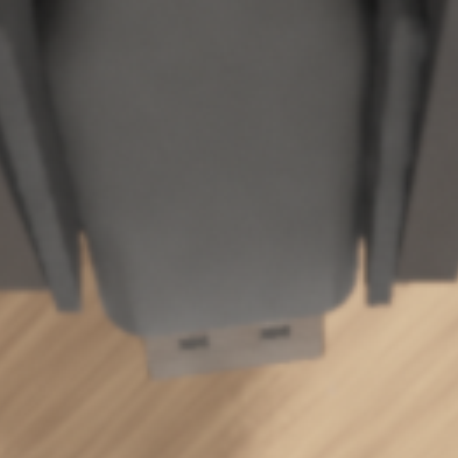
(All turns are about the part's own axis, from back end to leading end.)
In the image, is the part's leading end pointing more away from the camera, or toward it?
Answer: Away

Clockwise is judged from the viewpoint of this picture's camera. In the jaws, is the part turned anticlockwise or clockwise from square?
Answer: Anticlockwise
